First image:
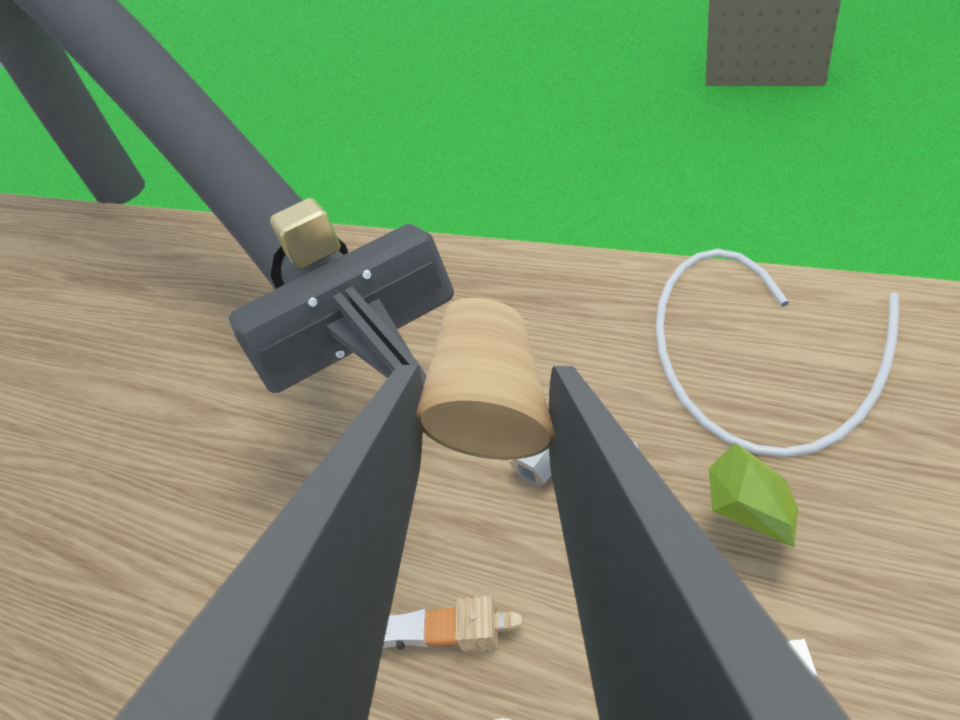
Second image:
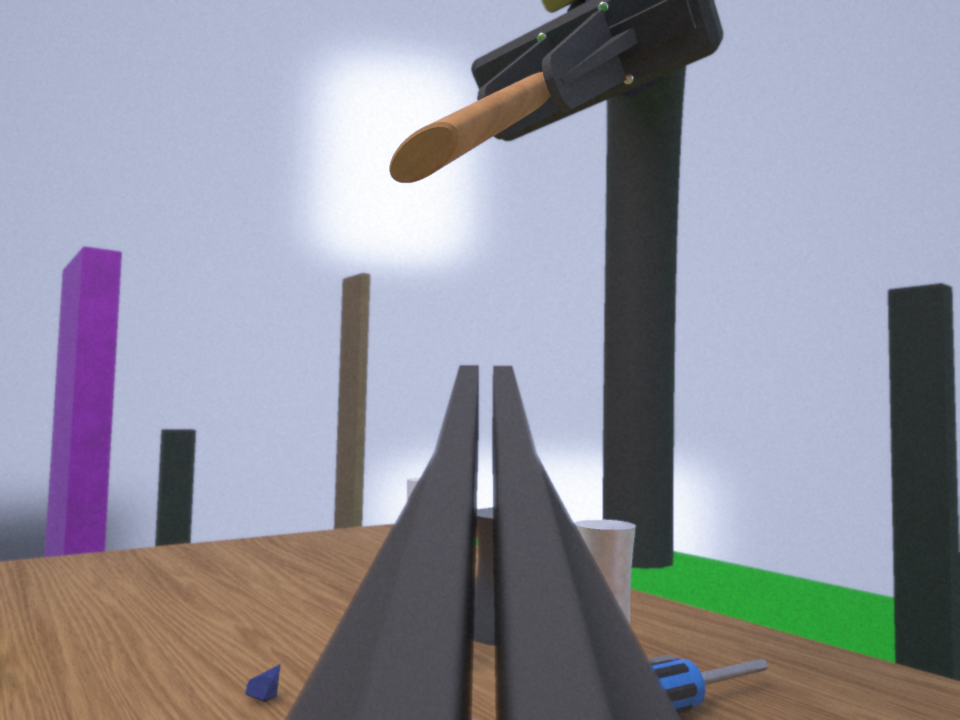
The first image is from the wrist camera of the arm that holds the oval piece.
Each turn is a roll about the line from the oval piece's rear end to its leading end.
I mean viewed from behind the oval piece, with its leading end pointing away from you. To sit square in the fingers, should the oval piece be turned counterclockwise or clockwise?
counterclockwise
